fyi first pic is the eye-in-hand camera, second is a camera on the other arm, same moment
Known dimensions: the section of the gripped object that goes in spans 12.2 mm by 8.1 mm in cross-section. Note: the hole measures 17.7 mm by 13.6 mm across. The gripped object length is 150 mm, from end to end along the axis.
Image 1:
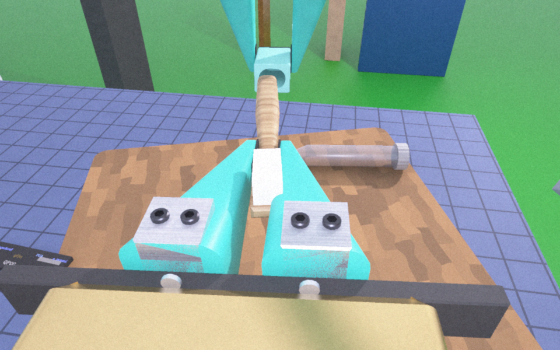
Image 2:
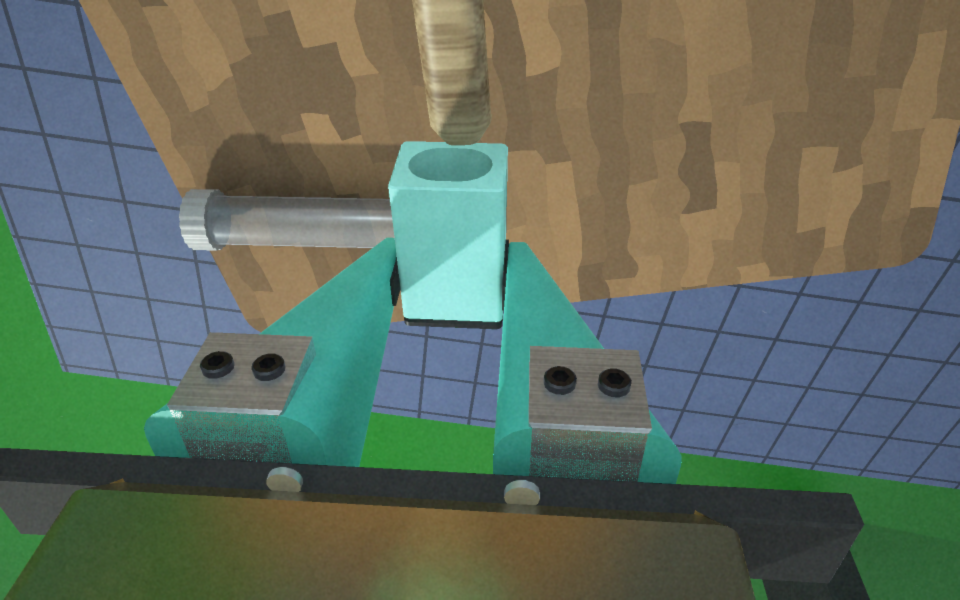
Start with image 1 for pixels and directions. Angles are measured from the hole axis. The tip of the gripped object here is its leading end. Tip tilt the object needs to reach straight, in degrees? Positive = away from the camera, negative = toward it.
-5.6°
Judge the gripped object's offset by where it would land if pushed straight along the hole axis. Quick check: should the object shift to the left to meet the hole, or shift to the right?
It should shift to the right.
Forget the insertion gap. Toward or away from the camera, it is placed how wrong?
Too much toward the camera
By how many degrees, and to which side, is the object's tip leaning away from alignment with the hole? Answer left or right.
2.5 degrees, left
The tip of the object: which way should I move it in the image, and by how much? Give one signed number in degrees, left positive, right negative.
-2.5°
